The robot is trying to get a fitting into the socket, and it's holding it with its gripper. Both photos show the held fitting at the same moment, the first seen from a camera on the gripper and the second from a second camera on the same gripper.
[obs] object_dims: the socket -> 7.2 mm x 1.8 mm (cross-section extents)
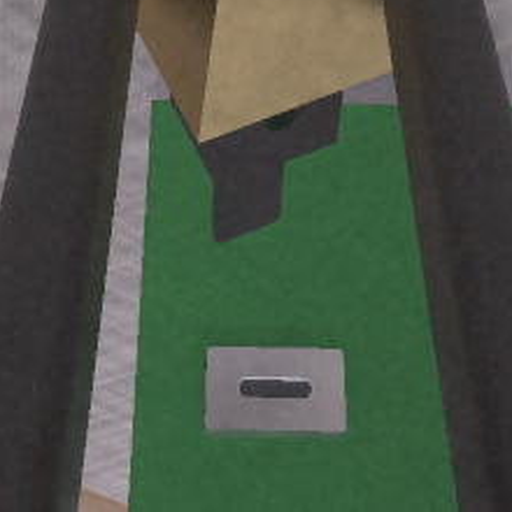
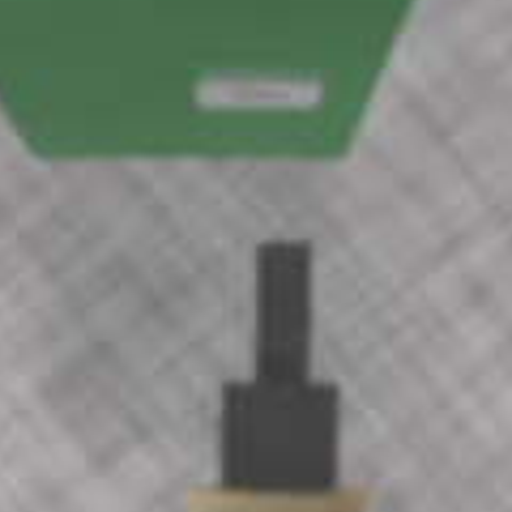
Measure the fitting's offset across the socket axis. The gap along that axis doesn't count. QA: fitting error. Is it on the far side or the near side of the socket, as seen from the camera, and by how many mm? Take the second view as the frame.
Far side, 9.5 mm
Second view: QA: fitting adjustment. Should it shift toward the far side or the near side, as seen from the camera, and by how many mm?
Near side, 9.5 mm
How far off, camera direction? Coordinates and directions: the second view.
9.5 mm too far from the camera.
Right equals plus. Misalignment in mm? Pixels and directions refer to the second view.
2.9 mm
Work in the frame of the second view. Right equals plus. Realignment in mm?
-2.9 mm
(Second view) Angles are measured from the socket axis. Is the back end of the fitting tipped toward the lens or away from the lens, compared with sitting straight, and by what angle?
Away from the lens, 3°
